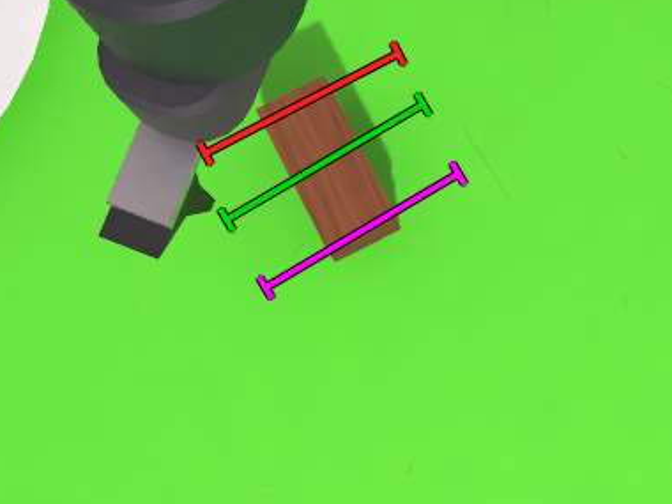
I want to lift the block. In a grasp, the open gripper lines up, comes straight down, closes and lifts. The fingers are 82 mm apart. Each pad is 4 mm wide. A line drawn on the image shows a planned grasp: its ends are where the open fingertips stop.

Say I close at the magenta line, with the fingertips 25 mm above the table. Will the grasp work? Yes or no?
Yes
